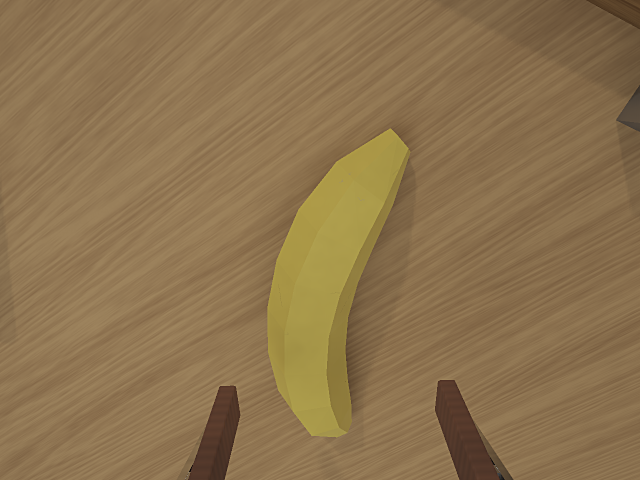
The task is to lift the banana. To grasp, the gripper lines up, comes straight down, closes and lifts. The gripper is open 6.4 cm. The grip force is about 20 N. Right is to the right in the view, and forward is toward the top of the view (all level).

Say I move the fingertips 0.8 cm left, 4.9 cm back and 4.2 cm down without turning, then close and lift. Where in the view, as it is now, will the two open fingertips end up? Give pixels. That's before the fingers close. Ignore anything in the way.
[248, 411] and [382, 407]

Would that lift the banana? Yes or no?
Yes
